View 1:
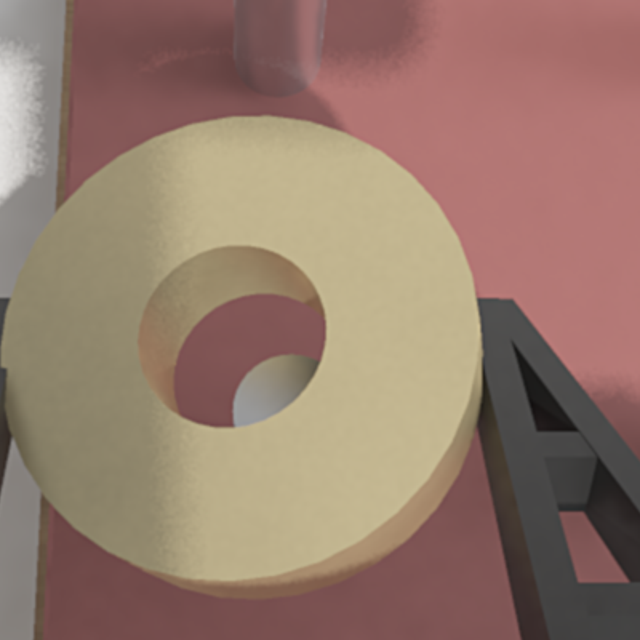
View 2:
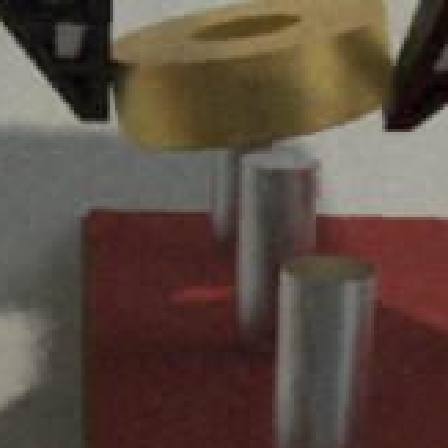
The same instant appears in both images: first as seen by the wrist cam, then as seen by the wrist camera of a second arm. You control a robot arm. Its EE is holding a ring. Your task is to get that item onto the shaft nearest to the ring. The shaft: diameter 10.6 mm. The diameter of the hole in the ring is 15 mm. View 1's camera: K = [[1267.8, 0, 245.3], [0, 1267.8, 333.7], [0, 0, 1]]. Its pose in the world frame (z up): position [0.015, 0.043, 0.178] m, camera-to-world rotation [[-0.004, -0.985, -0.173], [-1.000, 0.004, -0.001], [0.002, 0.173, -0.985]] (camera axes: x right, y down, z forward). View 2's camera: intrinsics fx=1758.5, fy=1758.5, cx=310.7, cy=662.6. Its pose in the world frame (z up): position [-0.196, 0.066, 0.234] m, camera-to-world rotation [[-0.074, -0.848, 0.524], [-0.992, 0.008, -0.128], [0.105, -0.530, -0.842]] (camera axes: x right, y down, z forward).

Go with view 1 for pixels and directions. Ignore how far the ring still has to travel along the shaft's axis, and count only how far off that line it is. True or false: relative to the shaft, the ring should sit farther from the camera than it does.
False

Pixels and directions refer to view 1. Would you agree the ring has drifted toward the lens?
No

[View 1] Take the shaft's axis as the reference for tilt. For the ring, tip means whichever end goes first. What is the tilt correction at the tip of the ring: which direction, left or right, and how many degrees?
Left, 11.5°

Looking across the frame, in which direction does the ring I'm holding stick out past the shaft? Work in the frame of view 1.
To the left.

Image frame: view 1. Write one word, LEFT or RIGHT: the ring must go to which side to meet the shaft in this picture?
RIGHT

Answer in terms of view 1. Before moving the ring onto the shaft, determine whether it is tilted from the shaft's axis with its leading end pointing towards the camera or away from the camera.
away

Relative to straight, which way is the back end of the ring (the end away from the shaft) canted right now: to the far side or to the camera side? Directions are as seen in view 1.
Camera side
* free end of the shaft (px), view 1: [292, 410]
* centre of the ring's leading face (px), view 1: [258, 375]
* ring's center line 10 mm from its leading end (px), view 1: [233, 338]
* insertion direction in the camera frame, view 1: [0.00, 0.34, 0.94]
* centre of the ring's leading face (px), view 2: [258, 111]
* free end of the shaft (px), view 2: [279, 160]
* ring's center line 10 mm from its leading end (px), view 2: [246, 35]
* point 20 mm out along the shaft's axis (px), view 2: [286, 6]
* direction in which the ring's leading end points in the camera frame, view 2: [0.15, 0.86, 0.50]
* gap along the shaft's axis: 6.2 mm
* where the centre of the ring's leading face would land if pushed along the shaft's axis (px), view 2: [256, 157]
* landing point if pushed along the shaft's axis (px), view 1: [257, 396]
